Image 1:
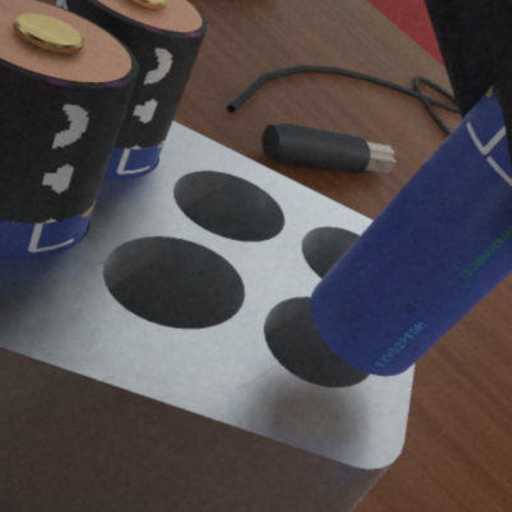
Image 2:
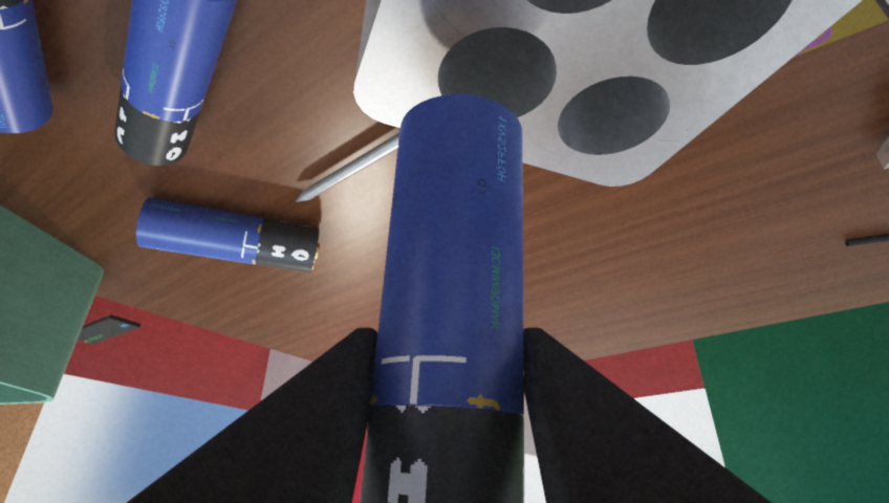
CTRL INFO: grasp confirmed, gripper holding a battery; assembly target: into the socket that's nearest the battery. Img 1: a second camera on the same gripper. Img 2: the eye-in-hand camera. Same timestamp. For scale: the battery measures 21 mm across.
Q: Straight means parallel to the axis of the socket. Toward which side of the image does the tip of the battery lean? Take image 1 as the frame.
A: Left
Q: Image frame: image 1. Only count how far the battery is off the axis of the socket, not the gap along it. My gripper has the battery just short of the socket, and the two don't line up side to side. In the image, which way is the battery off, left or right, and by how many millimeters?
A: Right, 4.7 mm
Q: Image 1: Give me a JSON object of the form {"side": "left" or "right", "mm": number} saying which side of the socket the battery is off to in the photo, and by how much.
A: {"side": "right", "mm": 4.7}
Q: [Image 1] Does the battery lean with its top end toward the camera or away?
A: away
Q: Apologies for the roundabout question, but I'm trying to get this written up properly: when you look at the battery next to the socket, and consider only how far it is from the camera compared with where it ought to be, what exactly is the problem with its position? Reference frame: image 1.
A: It's too close to the camera
